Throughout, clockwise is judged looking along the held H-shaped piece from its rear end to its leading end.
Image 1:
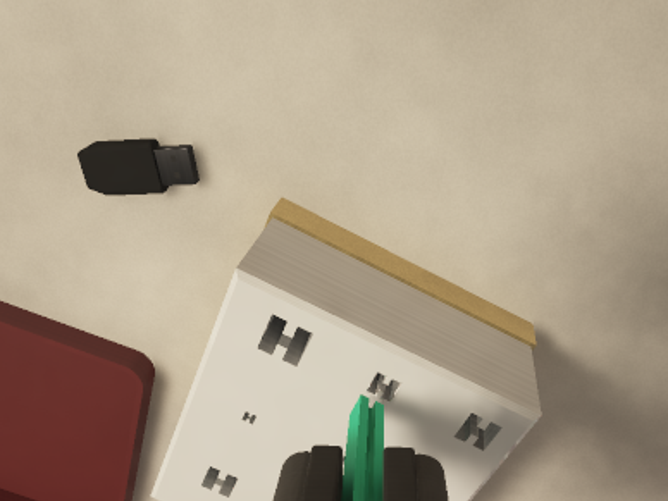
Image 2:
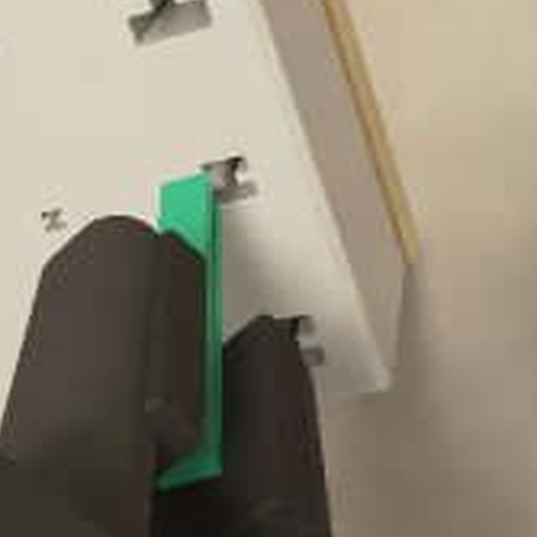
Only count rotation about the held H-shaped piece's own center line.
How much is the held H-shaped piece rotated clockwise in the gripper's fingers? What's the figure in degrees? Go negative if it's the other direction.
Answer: 26
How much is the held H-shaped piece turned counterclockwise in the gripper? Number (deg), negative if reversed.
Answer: -26
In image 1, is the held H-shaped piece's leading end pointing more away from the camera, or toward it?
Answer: Away
